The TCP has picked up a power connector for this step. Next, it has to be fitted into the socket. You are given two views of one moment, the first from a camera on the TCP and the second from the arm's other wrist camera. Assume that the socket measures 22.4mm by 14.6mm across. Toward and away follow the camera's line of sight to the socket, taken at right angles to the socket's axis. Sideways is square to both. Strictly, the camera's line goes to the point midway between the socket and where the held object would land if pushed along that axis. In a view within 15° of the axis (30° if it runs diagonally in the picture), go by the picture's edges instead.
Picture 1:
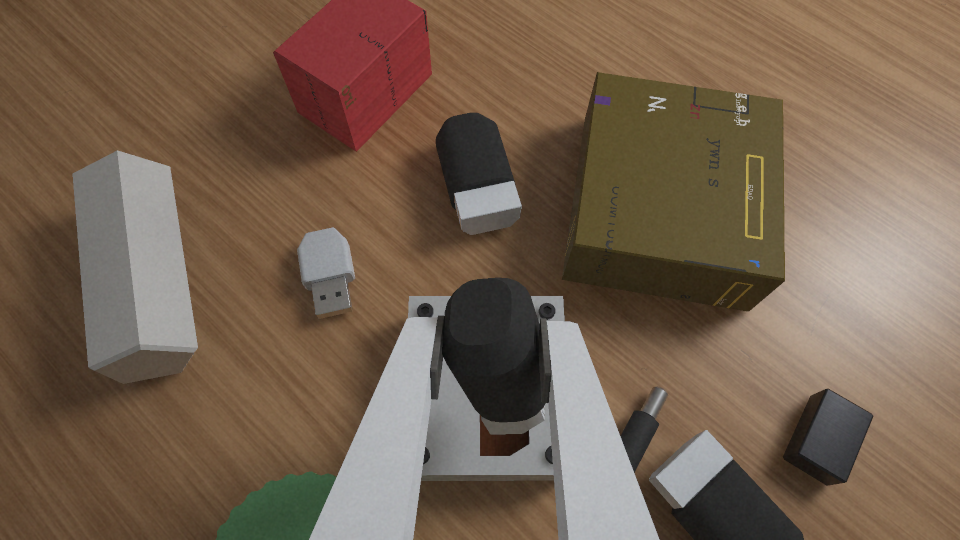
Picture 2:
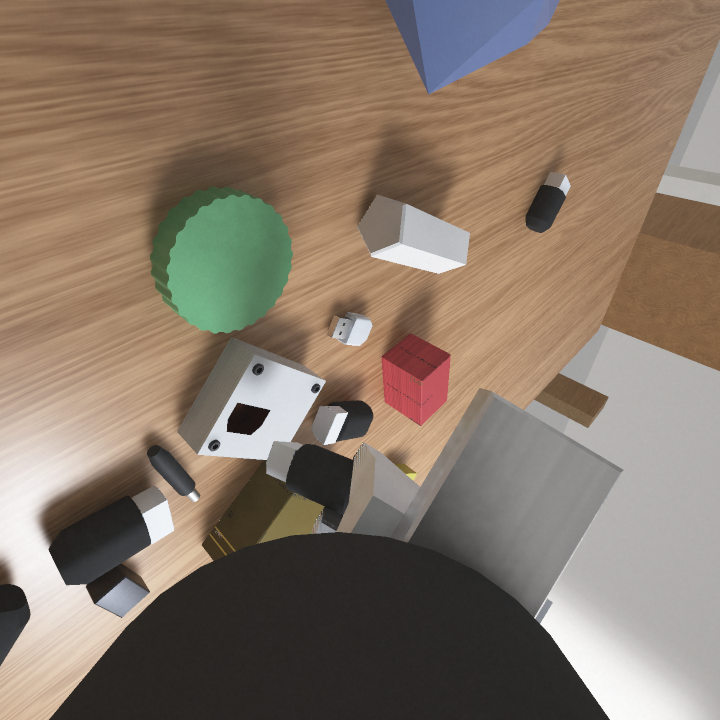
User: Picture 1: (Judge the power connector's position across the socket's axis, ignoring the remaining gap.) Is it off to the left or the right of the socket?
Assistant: right

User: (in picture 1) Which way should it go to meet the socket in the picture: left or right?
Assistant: Left

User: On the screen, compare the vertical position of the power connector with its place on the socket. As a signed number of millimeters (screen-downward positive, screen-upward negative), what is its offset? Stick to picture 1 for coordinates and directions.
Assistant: -1 mm

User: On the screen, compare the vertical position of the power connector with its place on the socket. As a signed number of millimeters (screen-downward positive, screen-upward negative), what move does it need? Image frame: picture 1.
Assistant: +1 mm

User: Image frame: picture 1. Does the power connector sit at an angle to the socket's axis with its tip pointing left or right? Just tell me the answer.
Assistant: right

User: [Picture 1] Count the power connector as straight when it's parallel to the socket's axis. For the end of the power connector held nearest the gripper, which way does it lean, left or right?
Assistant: left

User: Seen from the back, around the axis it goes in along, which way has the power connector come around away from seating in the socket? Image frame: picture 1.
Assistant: Clockwise

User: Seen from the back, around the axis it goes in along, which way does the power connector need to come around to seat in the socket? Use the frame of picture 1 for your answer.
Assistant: Counterclockwise

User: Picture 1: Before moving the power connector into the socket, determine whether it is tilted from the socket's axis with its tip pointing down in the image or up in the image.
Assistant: down

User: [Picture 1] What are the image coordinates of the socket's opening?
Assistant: (504, 417)

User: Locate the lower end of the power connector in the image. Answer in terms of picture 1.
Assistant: (518, 394)

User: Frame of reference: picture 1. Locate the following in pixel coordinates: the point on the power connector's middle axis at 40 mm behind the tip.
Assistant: (484, 318)

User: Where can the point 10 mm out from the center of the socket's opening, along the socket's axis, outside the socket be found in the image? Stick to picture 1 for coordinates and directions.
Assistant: (505, 410)

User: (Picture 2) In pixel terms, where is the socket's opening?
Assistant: (247, 420)

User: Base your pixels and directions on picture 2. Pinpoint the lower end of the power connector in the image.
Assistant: (280, 457)

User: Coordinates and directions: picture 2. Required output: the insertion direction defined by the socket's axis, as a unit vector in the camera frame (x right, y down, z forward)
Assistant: [-0.71, -0.44, 0.55]

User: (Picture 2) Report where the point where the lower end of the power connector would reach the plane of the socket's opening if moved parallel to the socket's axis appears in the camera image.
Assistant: (246, 425)

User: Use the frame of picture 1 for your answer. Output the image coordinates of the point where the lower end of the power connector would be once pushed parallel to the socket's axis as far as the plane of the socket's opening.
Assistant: (512, 412)
